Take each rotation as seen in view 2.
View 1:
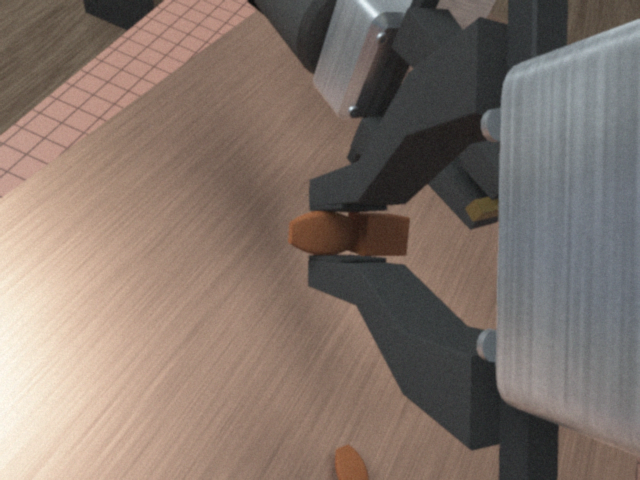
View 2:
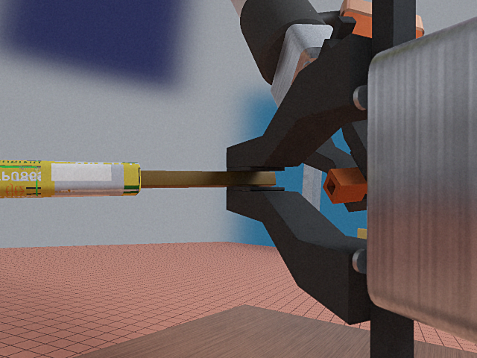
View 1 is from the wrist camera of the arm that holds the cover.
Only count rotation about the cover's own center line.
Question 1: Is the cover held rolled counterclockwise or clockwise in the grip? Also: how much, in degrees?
Counterclockwise, 7.4 degrees

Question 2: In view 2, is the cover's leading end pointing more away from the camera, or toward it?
Toward
